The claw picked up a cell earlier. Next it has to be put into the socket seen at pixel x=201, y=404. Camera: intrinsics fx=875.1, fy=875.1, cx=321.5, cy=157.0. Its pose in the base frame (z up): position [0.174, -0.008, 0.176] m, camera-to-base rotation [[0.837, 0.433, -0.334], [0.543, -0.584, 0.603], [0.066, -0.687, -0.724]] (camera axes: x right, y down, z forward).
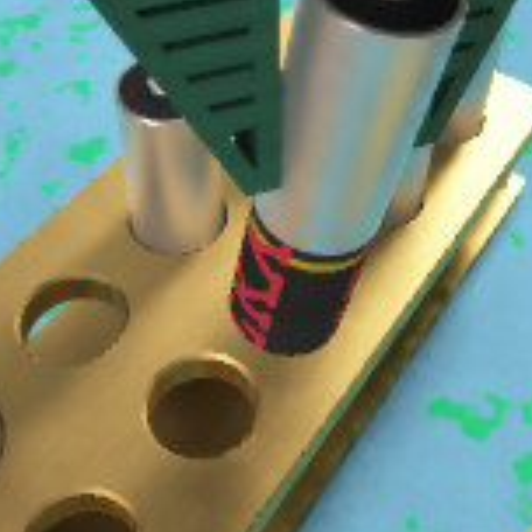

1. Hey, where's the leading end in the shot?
(285, 306)
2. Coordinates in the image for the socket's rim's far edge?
(203, 355)
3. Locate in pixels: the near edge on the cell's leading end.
(286, 357)
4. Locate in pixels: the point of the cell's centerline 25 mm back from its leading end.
(315, 211)
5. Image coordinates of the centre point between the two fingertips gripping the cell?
(334, 156)
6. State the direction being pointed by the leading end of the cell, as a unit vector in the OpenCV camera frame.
[-0.20, 0.66, 0.72]
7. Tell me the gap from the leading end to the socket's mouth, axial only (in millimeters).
18.9
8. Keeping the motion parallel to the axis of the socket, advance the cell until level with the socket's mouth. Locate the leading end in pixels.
(281, 367)
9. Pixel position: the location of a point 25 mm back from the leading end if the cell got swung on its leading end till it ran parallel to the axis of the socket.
(291, 207)
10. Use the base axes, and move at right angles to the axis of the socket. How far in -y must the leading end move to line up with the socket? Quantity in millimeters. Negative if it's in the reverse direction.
13.7
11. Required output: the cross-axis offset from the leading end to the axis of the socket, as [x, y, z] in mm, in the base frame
[-7.0, -13.7, 0.0]
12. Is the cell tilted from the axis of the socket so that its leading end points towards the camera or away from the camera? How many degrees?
1° away
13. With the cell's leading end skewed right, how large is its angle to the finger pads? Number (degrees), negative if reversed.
-4
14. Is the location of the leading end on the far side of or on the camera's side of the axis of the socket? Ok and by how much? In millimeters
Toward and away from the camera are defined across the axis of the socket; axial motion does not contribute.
6.8 mm to the far side
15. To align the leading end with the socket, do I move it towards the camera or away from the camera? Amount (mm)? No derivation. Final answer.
6.8 mm towards
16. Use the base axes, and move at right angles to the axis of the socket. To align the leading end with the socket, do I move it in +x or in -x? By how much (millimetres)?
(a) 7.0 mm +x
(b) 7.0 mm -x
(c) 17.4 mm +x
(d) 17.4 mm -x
b
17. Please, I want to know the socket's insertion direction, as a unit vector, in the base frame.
[0.00, 0.00, -1.00]
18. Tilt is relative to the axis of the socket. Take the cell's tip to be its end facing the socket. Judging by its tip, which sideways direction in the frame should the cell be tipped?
Right
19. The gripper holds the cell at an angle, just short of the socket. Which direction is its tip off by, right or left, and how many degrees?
Left, 8 degrees
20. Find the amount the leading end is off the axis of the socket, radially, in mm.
15.4
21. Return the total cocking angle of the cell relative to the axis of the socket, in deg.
8
